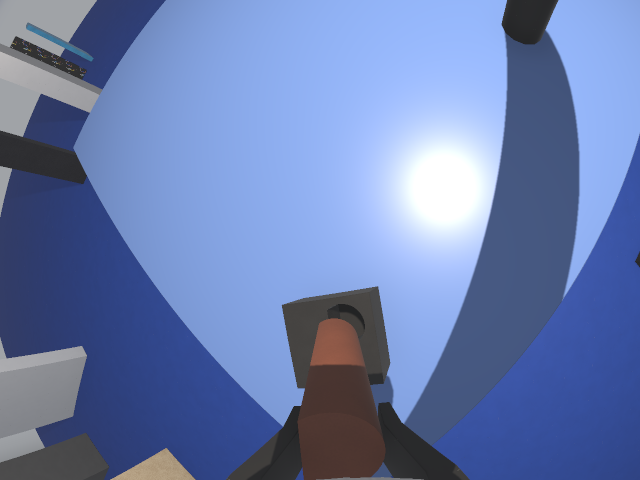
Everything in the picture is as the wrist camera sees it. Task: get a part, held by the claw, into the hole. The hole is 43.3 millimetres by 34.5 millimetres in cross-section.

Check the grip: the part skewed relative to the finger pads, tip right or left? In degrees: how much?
0 degrees
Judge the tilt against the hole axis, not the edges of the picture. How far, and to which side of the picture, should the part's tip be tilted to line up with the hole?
16° to the right
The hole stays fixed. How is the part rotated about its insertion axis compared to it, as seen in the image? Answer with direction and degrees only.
clockwise 8 degrees
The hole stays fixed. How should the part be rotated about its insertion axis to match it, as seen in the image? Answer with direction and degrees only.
counterclockwise 8 degrees
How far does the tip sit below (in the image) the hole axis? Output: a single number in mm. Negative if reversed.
+6.3
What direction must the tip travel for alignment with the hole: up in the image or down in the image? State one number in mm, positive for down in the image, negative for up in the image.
-6.3
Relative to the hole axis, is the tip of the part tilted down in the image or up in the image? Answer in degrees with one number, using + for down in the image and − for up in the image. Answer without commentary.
-2
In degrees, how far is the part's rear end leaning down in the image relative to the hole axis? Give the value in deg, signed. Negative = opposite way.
+2
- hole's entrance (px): (342, 326)
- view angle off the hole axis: 19 degrees
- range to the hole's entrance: 29.0 cm
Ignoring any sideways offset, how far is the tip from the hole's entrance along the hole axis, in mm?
Can't tell exactly from this far: roughly 21 to 52 mm. A closer look would settle it.
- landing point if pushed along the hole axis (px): (344, 332)
